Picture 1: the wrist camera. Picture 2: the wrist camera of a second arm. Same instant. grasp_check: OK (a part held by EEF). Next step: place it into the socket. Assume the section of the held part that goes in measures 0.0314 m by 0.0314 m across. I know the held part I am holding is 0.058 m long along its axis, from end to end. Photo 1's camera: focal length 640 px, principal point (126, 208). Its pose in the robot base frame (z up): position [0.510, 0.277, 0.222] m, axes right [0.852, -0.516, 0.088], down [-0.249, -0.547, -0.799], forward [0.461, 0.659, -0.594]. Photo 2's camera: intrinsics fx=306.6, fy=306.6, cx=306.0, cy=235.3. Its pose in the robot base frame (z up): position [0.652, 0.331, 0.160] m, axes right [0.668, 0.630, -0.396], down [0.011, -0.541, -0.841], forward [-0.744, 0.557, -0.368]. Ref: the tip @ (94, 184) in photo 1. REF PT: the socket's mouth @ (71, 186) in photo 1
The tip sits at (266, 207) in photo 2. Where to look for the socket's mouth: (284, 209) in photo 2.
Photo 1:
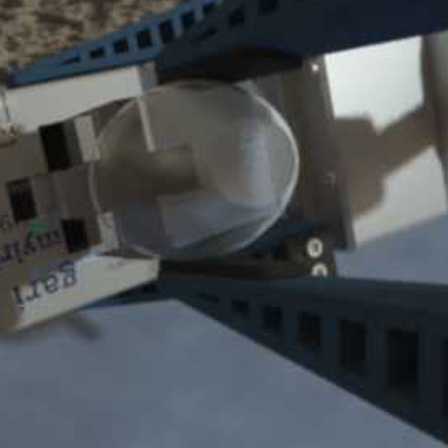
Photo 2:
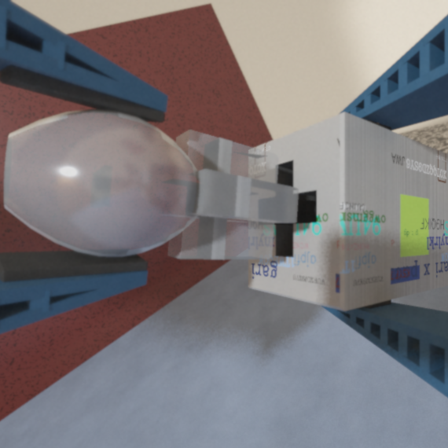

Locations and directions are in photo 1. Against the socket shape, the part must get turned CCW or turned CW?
CCW

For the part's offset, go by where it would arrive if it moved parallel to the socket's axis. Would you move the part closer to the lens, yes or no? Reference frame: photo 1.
Yes

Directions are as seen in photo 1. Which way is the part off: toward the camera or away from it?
Away from the camera, 2.1 mm.

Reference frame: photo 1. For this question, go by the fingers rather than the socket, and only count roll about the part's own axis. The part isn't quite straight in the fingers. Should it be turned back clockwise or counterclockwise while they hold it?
It should be turned back clockwise, 12 degrees.

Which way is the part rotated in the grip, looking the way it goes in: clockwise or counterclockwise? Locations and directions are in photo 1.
counterclockwise
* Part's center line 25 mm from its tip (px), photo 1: (147, 176)
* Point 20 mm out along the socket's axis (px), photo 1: (108, 186)
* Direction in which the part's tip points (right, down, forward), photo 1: [-0.47, 0.02, 0.88]
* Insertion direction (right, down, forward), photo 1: [-0.48, -0.03, 0.88]
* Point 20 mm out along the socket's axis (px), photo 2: (229, 205)
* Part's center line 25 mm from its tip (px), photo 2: (186, 196)
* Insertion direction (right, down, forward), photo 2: [0.74, 0.00, 0.67]
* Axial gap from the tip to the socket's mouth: 8.5 mm
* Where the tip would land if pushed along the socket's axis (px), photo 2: (288, 209)
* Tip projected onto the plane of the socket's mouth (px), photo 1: (78, 184)

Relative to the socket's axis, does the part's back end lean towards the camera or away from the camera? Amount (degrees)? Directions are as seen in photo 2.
0 deg
